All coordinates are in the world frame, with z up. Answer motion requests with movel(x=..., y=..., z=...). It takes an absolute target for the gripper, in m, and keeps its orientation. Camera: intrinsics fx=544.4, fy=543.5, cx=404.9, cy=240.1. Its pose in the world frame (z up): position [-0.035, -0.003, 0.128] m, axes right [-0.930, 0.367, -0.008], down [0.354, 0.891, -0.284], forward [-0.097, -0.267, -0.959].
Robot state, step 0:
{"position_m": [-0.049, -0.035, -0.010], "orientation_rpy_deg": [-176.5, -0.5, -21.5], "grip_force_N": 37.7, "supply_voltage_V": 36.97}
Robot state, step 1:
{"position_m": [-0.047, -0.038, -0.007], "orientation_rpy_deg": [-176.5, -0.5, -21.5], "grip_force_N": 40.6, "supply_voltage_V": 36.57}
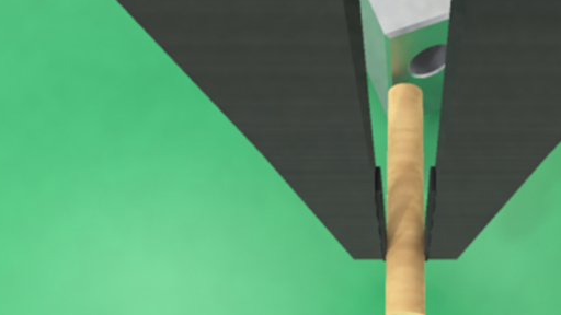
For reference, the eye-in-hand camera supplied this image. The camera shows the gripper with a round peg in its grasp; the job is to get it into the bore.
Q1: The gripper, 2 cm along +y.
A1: movel(x=-0.047, y=-0.018, z=-0.007)
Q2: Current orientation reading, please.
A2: [-176.5, -0.5, -21.5]
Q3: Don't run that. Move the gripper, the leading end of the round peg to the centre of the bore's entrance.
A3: movel(x=-0.056, y=-0.041, z=-0.001)
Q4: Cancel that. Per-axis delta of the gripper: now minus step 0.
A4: [0.002, -0.003, 0.003]
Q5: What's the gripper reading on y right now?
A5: -0.038
